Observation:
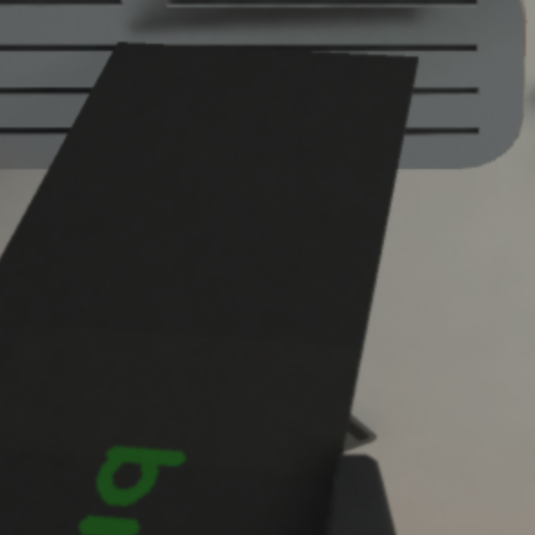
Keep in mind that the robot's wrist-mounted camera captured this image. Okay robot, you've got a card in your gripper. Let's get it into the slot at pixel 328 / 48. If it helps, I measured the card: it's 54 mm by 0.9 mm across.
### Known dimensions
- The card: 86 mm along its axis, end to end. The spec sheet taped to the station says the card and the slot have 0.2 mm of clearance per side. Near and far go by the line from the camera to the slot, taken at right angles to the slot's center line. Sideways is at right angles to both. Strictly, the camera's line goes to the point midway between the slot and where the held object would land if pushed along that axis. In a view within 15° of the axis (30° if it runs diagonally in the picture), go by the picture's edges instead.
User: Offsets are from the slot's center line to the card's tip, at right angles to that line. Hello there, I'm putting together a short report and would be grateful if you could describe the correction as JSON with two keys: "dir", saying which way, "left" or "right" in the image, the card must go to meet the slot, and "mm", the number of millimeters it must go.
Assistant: {"dir": "right", "mm": 9.8}
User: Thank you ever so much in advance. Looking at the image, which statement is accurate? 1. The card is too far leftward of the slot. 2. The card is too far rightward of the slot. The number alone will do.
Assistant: 1
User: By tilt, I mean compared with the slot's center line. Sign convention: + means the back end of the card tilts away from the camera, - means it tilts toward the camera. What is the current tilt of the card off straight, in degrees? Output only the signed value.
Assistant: +15
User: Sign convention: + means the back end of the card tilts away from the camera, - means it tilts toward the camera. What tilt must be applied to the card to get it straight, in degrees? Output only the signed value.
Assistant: -15
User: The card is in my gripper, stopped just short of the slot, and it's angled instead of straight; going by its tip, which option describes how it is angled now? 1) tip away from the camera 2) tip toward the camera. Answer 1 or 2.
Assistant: 2
